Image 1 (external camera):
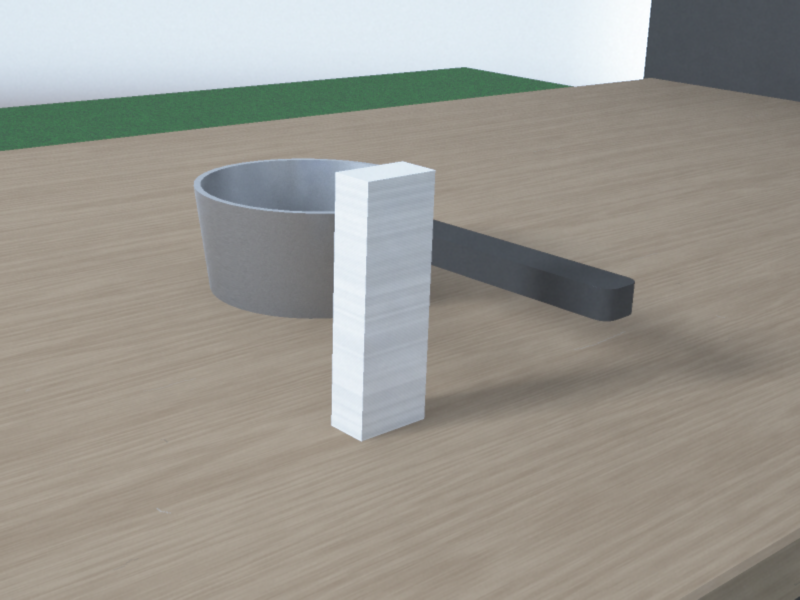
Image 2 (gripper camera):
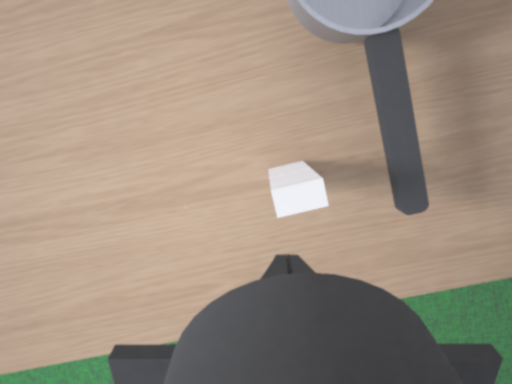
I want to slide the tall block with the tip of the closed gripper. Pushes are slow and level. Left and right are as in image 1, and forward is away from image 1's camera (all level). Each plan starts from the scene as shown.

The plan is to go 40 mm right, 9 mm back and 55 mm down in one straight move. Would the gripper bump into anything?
No.

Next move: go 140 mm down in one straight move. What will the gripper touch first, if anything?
The tall block

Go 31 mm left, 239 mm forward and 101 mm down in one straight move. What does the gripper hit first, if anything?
Nothing
